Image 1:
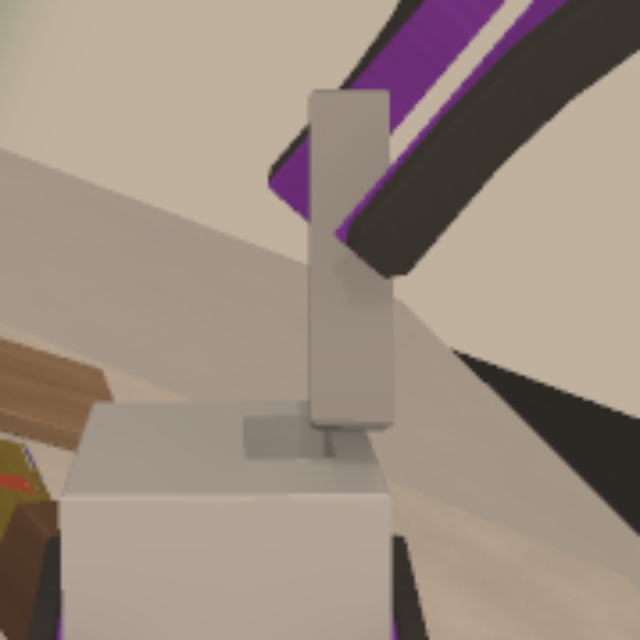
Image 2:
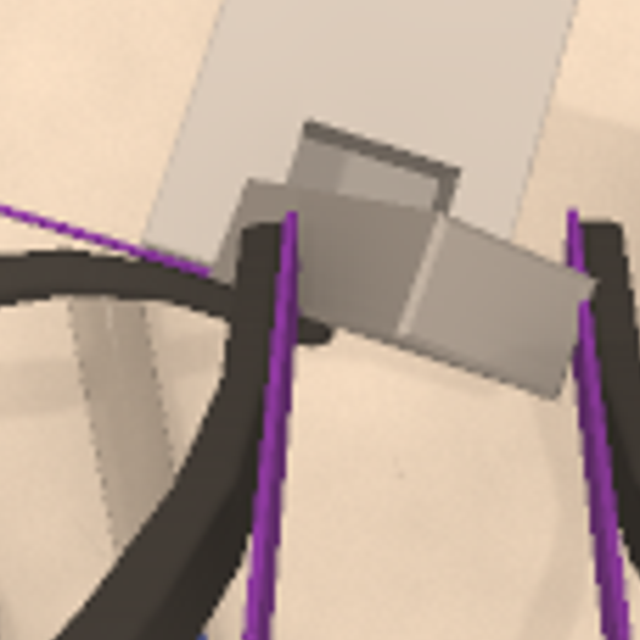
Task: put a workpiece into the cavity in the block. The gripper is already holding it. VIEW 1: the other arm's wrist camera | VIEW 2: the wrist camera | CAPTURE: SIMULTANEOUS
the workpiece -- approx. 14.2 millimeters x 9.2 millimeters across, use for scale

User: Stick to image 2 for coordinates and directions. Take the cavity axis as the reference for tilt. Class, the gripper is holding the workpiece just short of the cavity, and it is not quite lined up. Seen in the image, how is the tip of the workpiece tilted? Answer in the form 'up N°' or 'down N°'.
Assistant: up 7°
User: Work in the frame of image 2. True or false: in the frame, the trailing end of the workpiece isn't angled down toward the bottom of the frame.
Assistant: False
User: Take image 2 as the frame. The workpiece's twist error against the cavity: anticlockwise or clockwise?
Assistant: The twist error is clockwise.
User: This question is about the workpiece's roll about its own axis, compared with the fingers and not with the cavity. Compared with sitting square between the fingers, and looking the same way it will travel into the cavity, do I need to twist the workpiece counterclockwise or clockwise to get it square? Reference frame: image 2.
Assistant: counterclockwise
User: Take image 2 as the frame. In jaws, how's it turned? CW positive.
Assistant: +23°
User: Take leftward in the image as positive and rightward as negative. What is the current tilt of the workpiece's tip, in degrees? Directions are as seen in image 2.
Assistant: 19°
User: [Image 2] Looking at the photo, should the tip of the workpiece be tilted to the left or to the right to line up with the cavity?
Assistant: To the right.
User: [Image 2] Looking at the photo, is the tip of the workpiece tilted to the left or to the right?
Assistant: To the left.
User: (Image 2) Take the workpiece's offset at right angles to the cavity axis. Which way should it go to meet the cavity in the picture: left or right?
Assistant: Right
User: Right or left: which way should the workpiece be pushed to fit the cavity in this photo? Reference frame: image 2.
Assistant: It should be pushed to the right.
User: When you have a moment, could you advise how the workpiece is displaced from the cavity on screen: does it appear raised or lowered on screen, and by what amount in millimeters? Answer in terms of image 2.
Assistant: Lowered, 5 mm
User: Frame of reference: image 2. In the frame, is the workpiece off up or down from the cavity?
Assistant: down
